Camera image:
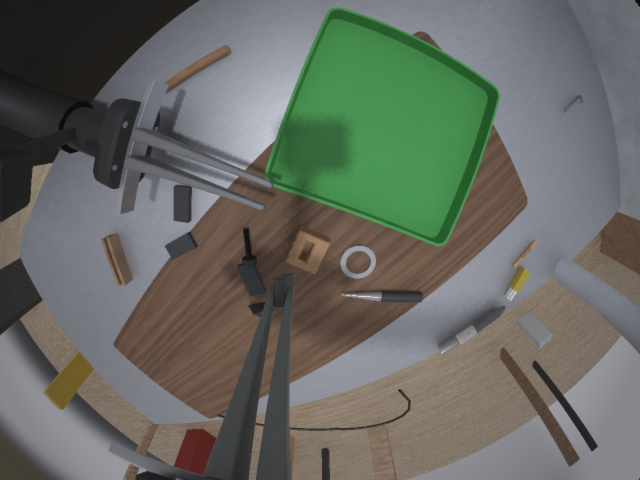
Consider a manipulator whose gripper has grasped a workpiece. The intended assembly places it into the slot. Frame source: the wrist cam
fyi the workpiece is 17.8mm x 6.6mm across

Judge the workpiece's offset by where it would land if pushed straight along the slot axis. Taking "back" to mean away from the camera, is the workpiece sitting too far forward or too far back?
too far back

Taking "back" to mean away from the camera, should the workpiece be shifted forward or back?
forward

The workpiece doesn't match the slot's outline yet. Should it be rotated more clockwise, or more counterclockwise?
It should be rotated more clockwise.

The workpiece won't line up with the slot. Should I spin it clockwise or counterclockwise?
Spin it 23° clockwise.

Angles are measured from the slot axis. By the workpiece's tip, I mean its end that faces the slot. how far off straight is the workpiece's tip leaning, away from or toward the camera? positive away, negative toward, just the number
+21°

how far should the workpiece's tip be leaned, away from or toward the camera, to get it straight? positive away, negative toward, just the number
-21°

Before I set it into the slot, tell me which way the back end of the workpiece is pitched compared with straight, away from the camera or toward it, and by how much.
Toward the camera by 21°

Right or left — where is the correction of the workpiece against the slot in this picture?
Right

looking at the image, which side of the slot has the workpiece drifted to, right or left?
left

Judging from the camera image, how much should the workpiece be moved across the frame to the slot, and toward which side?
9.5 mm toward the right

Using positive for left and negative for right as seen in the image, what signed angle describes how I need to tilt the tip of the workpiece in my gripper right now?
7°
